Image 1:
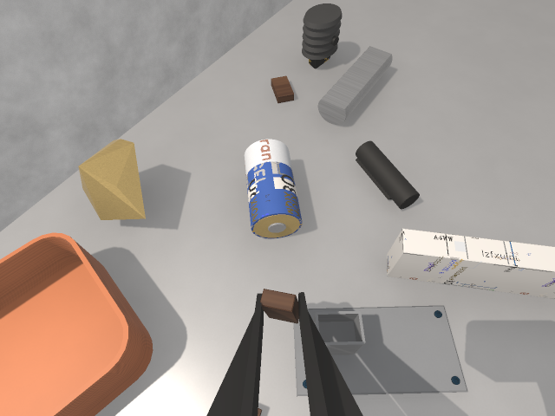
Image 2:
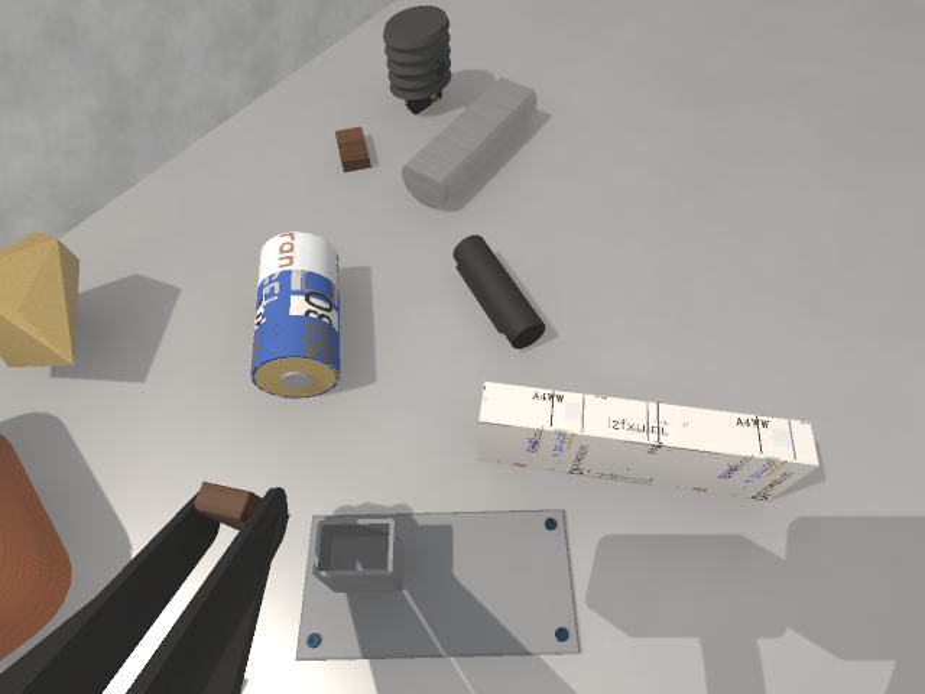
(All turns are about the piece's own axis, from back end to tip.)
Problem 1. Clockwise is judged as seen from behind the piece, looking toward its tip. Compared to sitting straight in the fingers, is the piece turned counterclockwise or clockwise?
clockwise
